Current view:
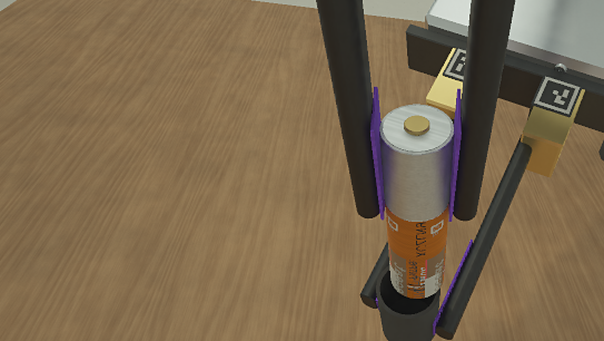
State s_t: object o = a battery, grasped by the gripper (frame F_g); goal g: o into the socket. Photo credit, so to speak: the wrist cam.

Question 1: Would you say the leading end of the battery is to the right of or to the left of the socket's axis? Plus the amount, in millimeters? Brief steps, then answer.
Tip at [417, 276], socket at [408, 288]
Gap along the axis ≈ 1.3 mm
Pushed straight in, it lands at [417, 278]
Its miss has a component of 9.3 px to the right
Scale that way ≈ 2.91 px/mm
Offset = 9.3 / 2.91 = 3.2 mm
Final answer: Right, 3.2 mm
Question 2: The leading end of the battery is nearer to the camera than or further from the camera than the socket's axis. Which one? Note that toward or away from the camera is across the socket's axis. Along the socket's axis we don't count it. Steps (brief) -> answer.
Tip at [417, 276], socket at [408, 288]
Gap along the axis ≈ 1.3 mm
Pushed straight in, it lands at [417, 278]
Its miss has a component of 10.0 px further from the camera
Scale that way ≈ 2.64 px/mm
Offset = 10.0 / 2.64 = 3.8 mm
Final answer: Further
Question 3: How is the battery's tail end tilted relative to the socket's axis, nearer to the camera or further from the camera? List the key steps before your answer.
If it were straight, the battery would be seen about 26° from end-on
It's seen about 34° from end-on
Its tail end leans 34 - 26 = 8° further from the camera, so its tip points nearer to the camera
Final answer: Further
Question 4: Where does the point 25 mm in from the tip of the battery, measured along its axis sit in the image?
[417, 230]
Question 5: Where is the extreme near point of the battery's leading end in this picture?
[418, 299]
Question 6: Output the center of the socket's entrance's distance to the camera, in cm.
18.0 cm
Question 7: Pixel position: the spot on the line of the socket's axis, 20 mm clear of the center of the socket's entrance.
[407, 261]
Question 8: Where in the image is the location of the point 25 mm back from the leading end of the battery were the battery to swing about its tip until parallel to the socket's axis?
[417, 240]
